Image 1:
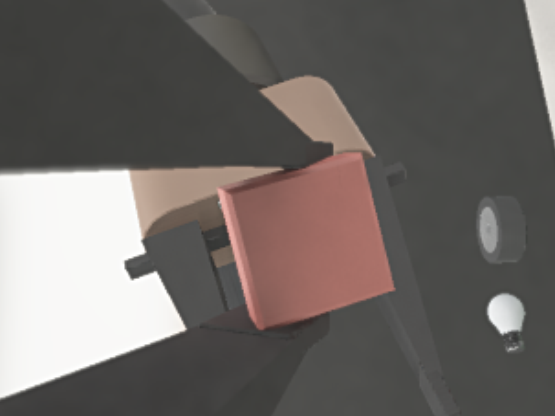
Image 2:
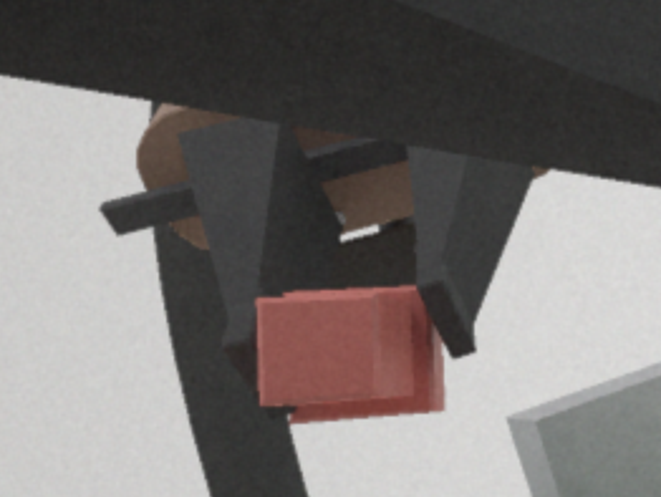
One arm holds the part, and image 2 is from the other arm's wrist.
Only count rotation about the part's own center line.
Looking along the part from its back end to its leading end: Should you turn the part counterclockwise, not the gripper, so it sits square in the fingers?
No

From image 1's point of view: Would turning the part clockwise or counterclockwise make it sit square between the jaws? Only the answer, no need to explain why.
Clockwise

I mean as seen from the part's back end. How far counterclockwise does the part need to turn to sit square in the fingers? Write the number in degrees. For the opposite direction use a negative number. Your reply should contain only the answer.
-16
